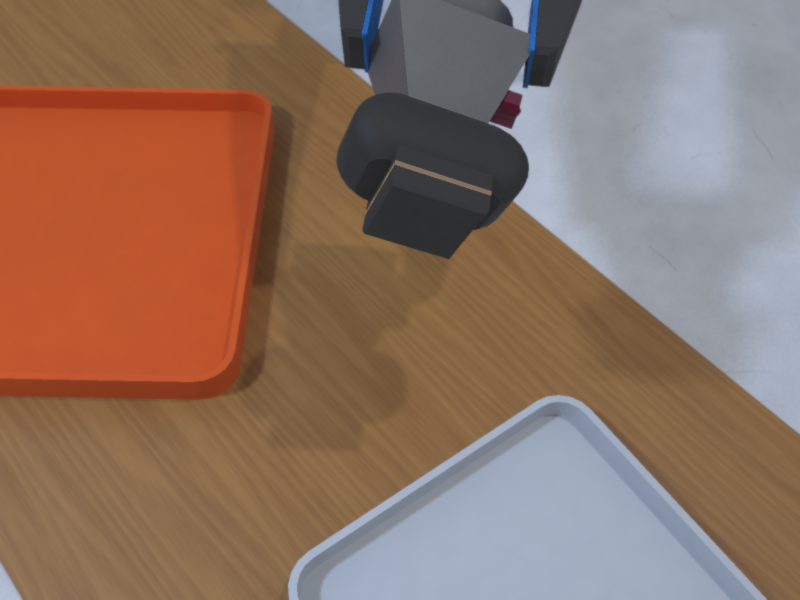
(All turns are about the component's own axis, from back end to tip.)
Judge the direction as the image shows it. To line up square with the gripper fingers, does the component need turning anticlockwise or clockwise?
anticlockwise
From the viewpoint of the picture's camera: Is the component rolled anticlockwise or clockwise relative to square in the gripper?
clockwise
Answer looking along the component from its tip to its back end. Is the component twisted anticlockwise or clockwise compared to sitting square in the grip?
clockwise
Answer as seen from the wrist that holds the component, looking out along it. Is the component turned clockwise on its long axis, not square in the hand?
no
